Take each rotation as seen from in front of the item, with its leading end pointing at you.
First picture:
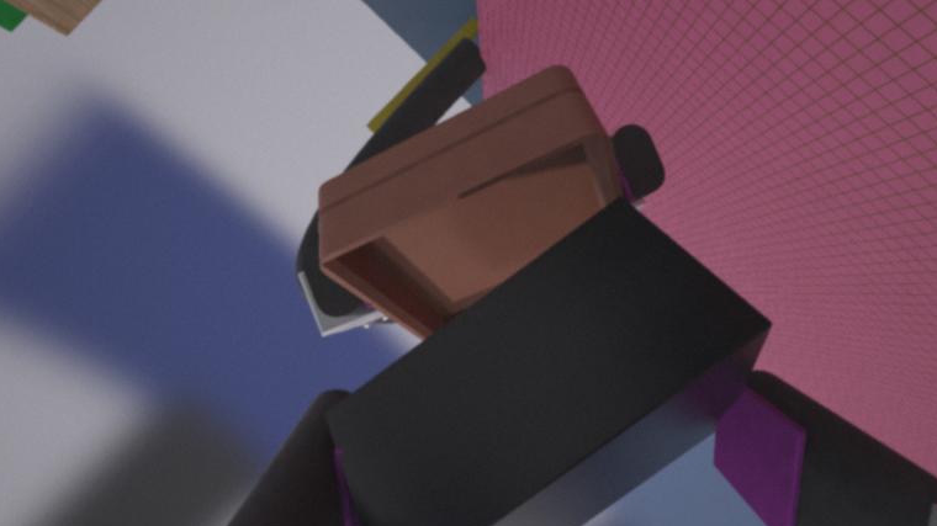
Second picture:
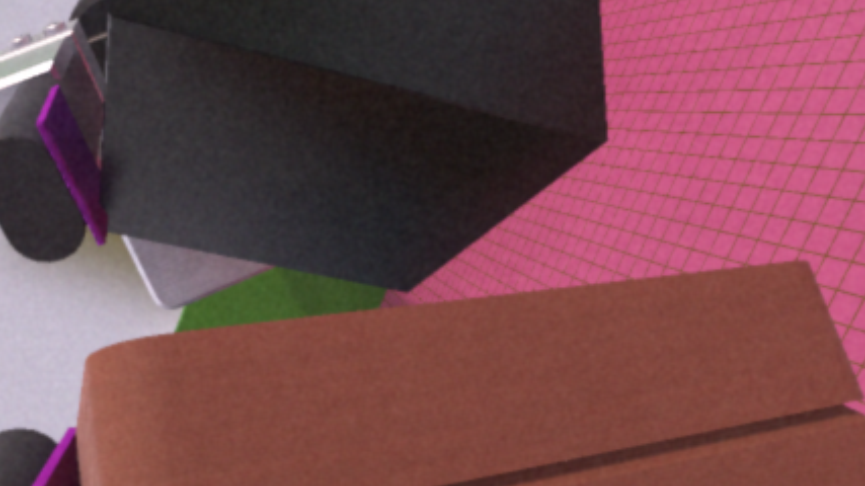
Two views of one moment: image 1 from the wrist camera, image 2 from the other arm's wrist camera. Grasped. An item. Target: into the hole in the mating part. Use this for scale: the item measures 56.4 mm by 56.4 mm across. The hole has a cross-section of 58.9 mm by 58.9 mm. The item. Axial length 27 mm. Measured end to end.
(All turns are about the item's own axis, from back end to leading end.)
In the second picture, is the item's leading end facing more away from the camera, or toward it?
Toward

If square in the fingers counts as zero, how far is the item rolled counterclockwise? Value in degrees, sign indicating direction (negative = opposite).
-23
